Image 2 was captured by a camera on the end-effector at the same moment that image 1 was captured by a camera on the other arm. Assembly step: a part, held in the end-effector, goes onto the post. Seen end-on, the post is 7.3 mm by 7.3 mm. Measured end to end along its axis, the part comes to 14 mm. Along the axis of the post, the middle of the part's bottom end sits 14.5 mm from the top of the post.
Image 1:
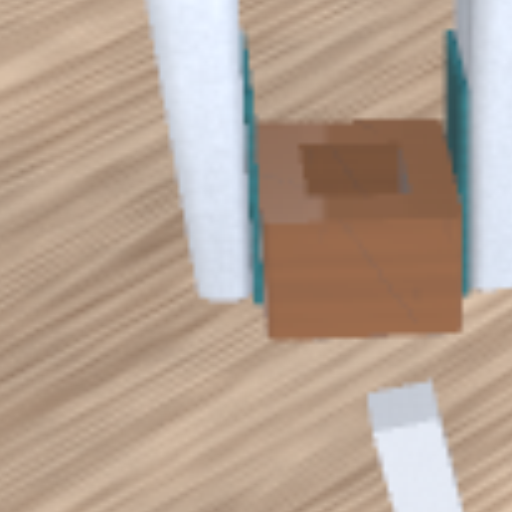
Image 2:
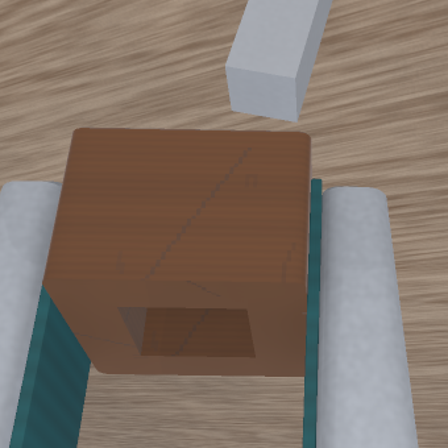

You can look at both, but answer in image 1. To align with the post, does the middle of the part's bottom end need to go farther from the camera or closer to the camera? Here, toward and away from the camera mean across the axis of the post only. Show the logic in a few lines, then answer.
Image 1: leading end at [357, 286], post at [402, 406]
Image 2: leading end at [205, 192], post at [262, 95]
Let g be the gap along the axis, d the offset away from image 1's camera, and s the offset to the right in image 1
s ≈ -1.5 mm
In image 1 it looks 13.5 mm out along the axis: 0.81 g + 0.59 d = 13.5
In image 2 it looks 10.2 mm out along the axis: 0.8 g - 0.57 d - 0.17 s = 10.2
Solving: g = 14.5 mm, d = 2.9 mm
Final answer: Closer

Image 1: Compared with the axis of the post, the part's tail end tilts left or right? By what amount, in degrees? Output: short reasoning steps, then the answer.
Leading end at [357, 286]
10 mm back along its center line: [355, 205]
If it were straight, that would be at [336, 207]
The difference has a component of 18.8 px right
At about 9.71 px/mm, that's 18.8 / 9.71 = 1.9 mm
Its tail end leans asin(1.9 / 10) = 11° that way, so its leading end points left
Final answer: Right, 11°

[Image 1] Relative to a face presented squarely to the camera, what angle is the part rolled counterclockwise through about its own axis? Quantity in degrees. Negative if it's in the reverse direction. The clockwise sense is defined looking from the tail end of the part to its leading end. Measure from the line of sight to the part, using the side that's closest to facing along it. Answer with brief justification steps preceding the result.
Across its leading end, its midline runs from [260, 290] to [451, 282]
Square to the camera, that would run from [260, 286] to [452, 287]
So it's rolled about 5° counterclockwise
Final answer: 5

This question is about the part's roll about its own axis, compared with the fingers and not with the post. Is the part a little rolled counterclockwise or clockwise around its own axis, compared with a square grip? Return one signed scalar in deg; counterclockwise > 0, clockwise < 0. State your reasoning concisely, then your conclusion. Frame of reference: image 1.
Across its leading end, its midline runs from [260, 290] to [451, 282]
Square in the fingers, that would run from [260, 290] to [451, 282]
So it's rolled about 0°
Final answer: 0
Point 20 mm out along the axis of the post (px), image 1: [363, 255]
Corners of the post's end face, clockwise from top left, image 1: [366, 394], [431, 380], [439, 418], [372, 432]
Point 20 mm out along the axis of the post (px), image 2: [209, 260]
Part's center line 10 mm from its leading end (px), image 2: [195, 288]
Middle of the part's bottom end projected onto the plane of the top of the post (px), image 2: [245, 74]
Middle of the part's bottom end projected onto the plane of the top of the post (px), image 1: [385, 394]
